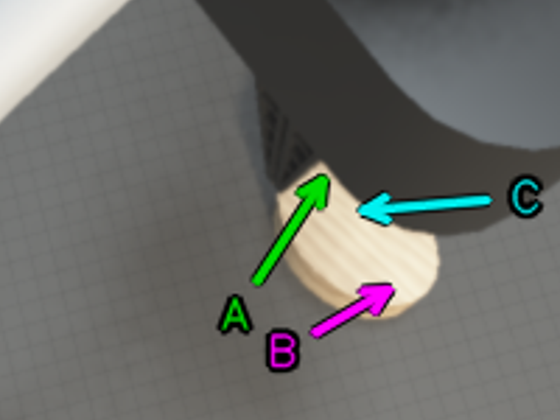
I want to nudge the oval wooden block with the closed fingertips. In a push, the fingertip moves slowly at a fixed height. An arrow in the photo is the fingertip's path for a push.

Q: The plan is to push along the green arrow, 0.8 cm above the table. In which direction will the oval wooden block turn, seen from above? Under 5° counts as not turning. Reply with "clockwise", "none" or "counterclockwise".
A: clockwise
